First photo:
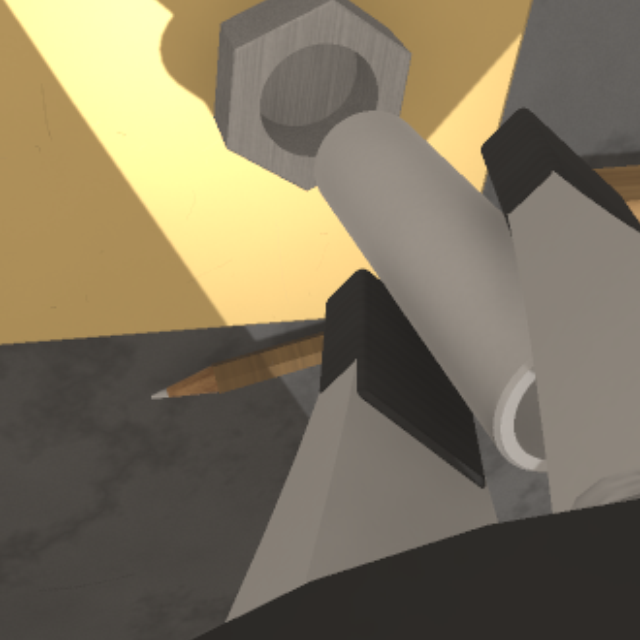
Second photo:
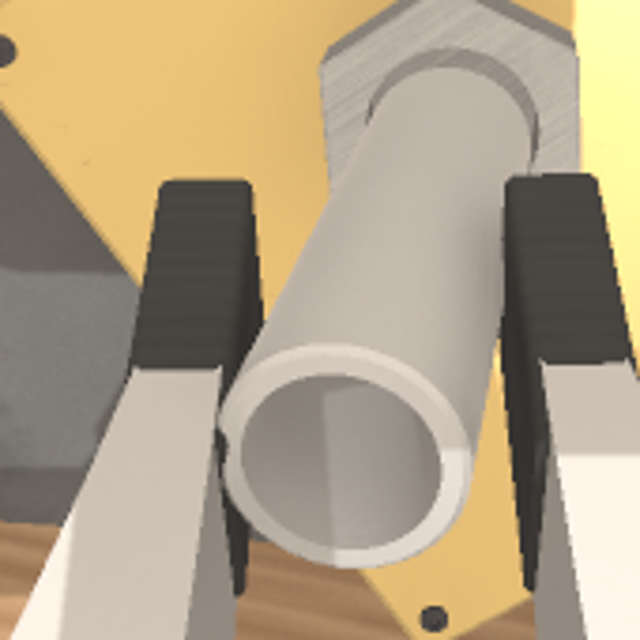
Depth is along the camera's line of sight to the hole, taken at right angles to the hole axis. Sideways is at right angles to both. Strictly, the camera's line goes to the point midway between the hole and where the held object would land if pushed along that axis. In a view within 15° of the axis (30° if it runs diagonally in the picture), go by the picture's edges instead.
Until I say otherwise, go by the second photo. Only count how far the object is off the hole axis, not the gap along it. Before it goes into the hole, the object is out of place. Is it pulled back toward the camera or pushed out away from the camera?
Pulled back
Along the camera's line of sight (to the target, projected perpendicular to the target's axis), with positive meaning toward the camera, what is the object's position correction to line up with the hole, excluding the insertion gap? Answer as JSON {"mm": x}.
{"mm": -4}
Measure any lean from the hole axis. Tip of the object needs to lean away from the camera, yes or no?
Yes
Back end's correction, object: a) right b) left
a
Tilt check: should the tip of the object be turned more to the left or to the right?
left
